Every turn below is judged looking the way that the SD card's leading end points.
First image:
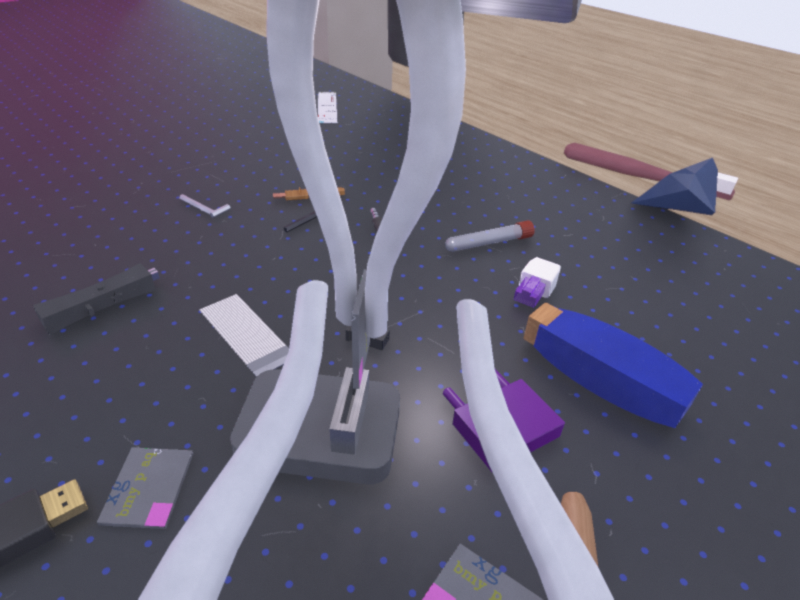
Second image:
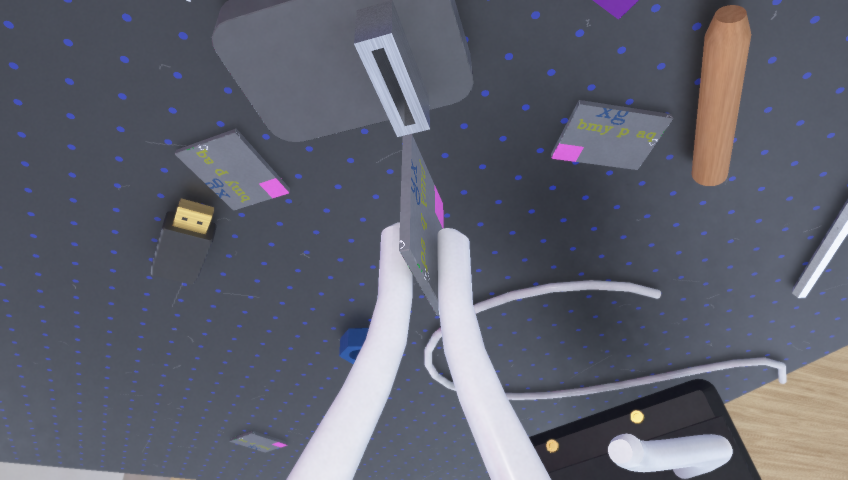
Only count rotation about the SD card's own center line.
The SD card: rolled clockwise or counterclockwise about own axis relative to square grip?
Counterclockwise
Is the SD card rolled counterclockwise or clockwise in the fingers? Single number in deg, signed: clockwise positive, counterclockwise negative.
-29
